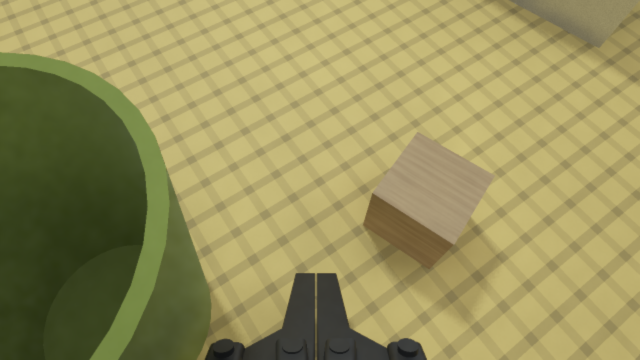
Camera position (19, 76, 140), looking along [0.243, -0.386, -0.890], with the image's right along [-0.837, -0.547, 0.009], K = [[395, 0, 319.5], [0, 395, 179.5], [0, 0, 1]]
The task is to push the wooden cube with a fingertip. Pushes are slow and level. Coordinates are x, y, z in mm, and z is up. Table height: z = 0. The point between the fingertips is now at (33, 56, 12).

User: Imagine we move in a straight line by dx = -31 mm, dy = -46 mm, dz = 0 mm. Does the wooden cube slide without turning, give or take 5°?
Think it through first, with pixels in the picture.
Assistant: The push goes from (316, 296) to (466, 232).
In the picture, it goes mostly right.
The center of mass is at (423, 202).
The push's line passes below the center of mass.
Pushing right, below the center of mass, turns it counterclockwise.
Answer: No

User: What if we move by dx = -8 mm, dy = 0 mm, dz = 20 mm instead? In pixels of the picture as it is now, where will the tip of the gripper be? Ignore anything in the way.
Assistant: (339, 297)
